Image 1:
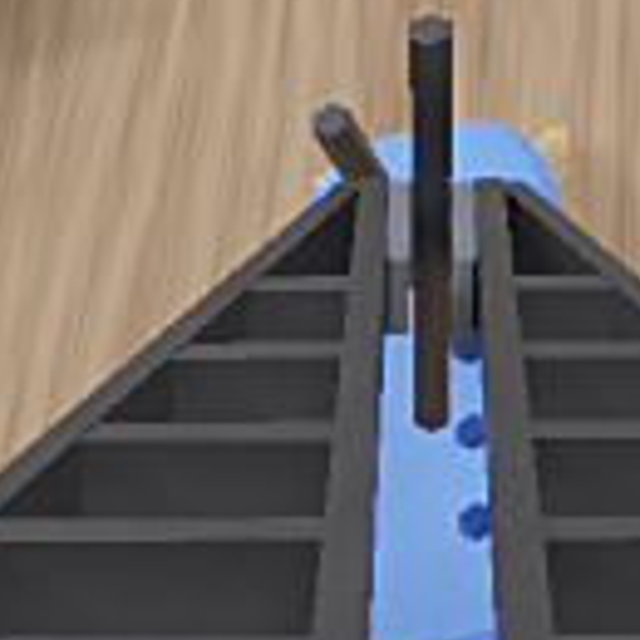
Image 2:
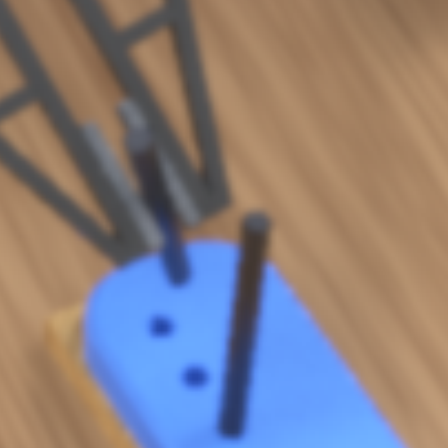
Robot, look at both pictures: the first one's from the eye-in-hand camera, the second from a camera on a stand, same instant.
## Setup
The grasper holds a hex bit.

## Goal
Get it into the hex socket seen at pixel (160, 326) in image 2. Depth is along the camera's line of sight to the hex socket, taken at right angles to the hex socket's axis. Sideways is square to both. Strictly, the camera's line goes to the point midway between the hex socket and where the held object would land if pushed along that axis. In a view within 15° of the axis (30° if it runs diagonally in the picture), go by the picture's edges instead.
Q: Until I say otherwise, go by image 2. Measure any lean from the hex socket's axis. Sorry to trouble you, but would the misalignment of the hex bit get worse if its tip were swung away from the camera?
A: Yes
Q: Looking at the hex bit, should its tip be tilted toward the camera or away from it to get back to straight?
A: toward
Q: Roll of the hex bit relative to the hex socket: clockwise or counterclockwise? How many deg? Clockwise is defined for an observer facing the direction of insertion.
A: Hard to tell from this view: somewhere between 11° clockwise and 21° counterclockwise. I'd look again from closer, or from another side.
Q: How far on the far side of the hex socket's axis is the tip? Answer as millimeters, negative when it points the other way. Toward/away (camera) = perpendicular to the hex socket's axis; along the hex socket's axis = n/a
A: -2.8
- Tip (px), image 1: (432, 418)
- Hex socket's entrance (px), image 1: (477, 521)
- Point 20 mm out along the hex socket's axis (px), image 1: (399, 412)
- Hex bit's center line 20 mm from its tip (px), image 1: (431, 238)
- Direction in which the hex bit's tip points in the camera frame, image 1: [0.00, 0.79, 0.61]
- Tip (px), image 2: (179, 275)
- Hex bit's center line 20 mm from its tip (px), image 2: (159, 210)
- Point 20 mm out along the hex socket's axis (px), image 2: (171, 212)
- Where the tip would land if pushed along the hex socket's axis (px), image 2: (171, 346)
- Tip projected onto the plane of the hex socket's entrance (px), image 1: (478, 486)
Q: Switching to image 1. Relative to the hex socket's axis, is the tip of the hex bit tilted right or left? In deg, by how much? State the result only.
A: 22° left
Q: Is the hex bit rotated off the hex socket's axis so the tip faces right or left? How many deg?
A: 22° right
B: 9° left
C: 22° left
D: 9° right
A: C
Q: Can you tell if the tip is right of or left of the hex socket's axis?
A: Right
